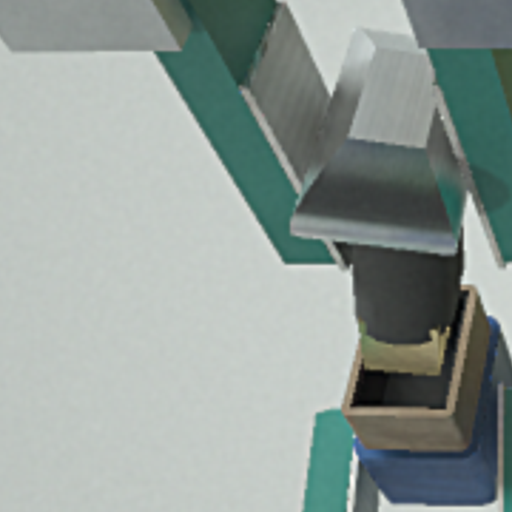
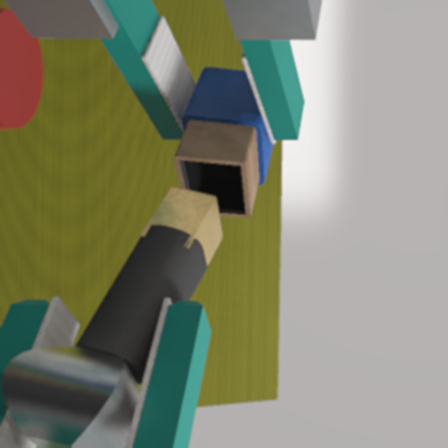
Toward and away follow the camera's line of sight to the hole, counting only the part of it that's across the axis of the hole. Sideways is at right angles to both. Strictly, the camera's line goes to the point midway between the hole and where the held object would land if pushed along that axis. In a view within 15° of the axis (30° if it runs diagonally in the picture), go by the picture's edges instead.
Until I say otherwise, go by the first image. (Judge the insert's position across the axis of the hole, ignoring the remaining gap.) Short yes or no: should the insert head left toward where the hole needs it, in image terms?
Yes
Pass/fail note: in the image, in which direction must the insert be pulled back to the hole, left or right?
Left
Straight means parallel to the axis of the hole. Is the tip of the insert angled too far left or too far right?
Too far left
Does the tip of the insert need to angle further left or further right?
Further right
